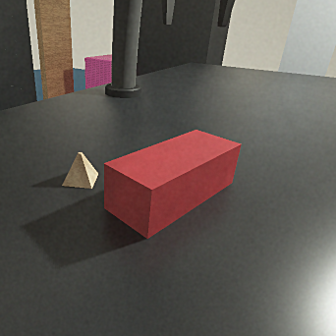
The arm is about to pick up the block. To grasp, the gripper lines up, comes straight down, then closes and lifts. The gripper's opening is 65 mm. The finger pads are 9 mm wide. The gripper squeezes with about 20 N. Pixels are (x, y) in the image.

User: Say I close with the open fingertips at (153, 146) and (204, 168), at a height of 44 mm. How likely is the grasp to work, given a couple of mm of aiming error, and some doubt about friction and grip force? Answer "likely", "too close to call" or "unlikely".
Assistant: too close to call
